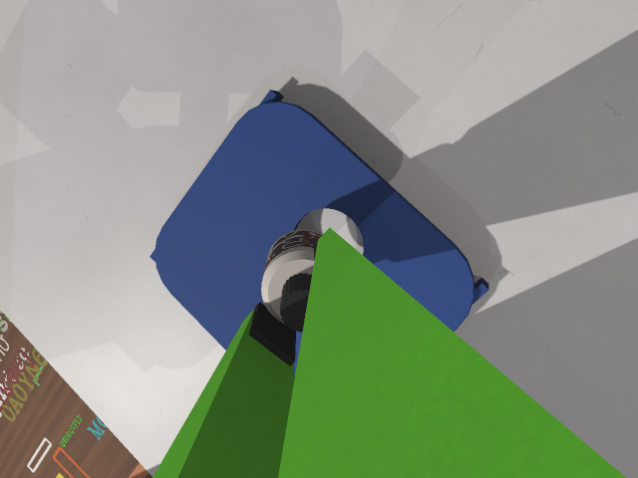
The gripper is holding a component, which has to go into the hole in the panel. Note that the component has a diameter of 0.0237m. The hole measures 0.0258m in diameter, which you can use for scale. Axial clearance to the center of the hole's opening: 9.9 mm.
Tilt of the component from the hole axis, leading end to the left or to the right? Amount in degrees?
20° left

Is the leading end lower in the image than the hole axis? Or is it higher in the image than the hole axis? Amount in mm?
3.9 mm lower

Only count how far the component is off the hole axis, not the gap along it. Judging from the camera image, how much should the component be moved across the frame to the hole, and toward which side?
4.9 mm toward the right

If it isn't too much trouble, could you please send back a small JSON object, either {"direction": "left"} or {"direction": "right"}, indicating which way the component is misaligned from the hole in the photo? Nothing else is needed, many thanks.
{"direction": "left"}

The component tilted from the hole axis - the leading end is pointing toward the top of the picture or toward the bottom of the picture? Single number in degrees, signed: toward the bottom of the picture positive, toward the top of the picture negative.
-4

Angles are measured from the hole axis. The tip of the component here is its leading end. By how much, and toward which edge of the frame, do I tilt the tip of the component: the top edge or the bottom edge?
4° toward the bottom edge

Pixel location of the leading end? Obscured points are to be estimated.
x=303, y=262

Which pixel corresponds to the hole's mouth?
x=326, y=245

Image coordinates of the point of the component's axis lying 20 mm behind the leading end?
x=303, y=285

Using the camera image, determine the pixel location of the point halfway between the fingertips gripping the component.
x=304, y=287

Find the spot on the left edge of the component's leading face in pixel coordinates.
x=273, y=263

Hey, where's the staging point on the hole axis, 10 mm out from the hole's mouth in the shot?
x=317, y=252

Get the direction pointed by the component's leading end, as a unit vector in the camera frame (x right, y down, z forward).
[0.00, -0.27, 0.96]

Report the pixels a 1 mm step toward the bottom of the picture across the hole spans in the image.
2.8

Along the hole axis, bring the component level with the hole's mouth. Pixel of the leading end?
x=313, y=255

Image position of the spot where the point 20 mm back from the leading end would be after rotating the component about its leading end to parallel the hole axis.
x=280, y=279
